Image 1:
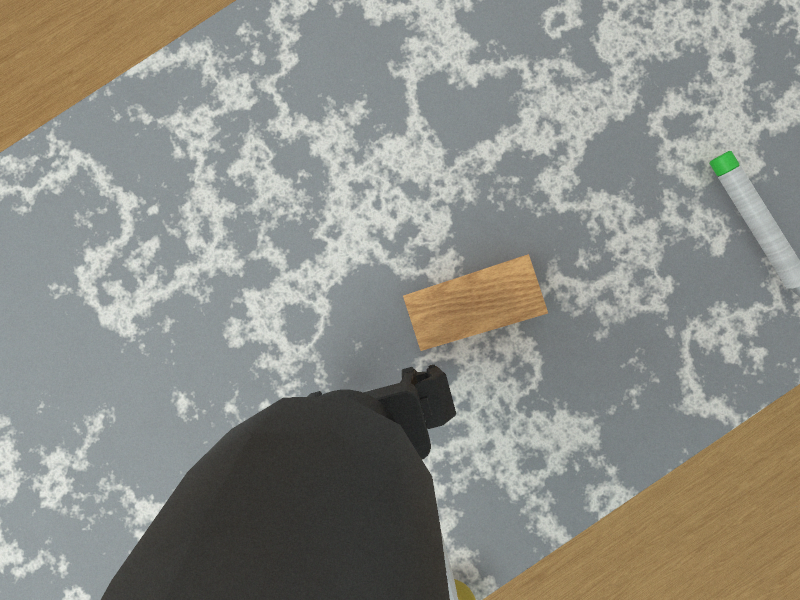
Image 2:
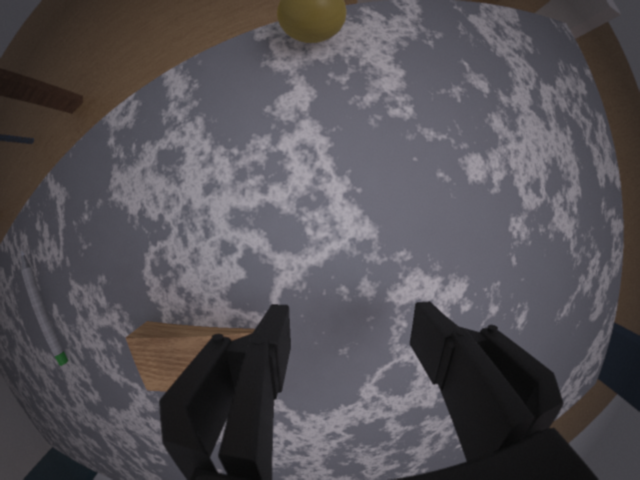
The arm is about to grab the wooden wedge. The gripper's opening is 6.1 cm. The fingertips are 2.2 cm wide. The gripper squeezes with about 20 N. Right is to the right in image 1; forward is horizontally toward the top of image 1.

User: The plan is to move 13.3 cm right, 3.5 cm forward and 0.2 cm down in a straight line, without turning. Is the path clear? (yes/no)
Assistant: yes
